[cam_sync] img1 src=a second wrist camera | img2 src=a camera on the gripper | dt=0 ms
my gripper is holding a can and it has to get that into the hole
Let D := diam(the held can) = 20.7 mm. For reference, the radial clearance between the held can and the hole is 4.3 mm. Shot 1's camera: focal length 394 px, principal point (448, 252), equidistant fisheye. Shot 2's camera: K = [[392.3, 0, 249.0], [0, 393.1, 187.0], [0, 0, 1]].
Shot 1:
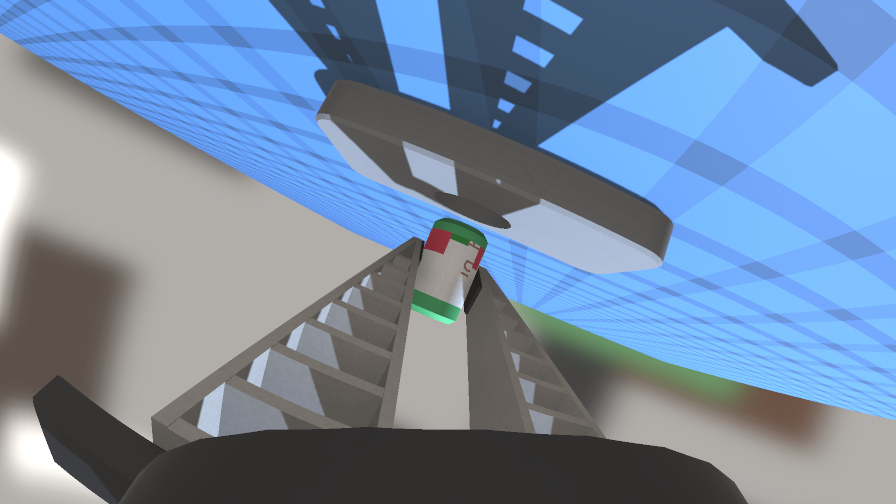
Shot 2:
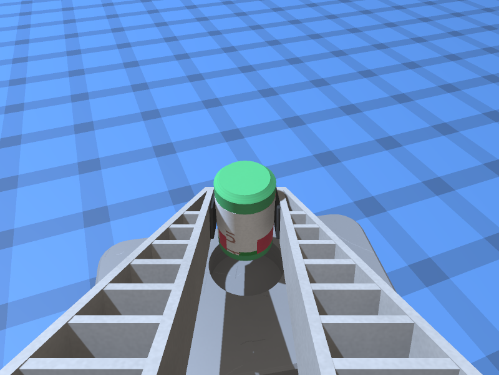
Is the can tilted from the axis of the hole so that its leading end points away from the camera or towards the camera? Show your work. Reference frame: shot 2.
If it were straight, the can would be seen about 41° from end-on
It's seen about 38° from end-on
Its back end leans 41 - 38 = 3° towards the camera, so its leading end points away from the camera
=> Away
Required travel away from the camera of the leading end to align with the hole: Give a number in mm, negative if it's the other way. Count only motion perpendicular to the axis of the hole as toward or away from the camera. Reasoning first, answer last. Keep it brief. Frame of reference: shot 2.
Shot 2: leading end at (245, 241), hole at (246, 263)
Shot 1: leading end at (463, 227), hole at (472, 211)
Let g be the gap along the axis, d the offset away from shot 2's camera, and s the offset to the right in shot 2
s ≈ -0.3 mm
In shot 2 it looks 8.0 mm out along the axis: 0.61 g + 0.79 d = 8.0
In shot 1 it looks 6.8 mm out along the axis: 0.98 g + 0.2 d - 0.03 s = 6.8
Solving: g = 5.8 mm, d = 5.7 mm
=> -5.7
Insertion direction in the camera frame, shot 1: [0.40, -0.91, 0.08]
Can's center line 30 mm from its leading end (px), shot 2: (244, 185)
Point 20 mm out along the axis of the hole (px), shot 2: (246, 227)
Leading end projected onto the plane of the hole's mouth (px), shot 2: (245, 251)
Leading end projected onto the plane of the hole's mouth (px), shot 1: (469, 213)
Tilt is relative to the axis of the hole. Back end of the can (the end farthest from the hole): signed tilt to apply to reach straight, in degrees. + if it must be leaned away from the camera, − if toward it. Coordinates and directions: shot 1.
3°
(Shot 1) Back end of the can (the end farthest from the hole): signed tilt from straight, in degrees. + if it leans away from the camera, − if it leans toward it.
-3°
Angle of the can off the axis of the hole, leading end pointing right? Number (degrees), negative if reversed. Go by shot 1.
0
